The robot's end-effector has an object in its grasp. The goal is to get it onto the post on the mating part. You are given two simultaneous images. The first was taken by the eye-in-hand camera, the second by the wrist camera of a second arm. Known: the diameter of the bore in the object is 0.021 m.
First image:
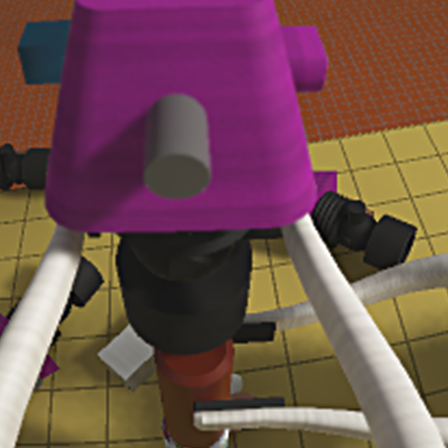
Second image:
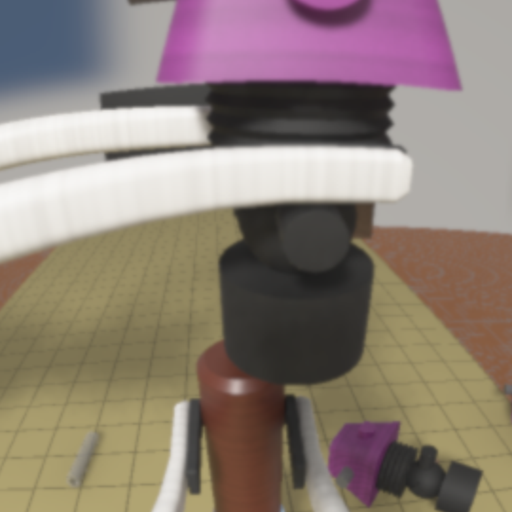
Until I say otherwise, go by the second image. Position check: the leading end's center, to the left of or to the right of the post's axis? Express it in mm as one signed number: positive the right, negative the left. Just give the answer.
11.8
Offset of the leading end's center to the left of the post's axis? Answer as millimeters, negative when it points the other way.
-11.8
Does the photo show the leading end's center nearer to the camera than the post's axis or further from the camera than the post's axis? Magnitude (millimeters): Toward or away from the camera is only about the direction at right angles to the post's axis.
Further, 2.5 mm
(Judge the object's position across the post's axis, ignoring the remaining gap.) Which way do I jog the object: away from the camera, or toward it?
toward
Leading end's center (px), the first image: (185, 300)
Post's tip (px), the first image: (193, 346)
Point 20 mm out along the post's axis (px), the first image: (192, 306)
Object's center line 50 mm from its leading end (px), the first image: (180, 161)
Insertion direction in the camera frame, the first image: [0.01, 0.73, 0.68]
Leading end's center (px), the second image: (294, 341)
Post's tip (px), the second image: (240, 356)
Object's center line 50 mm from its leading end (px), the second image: (300, 110)
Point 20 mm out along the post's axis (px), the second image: (236, 276)
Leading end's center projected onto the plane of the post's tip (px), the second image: (293, 349)
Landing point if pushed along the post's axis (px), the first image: (186, 305)
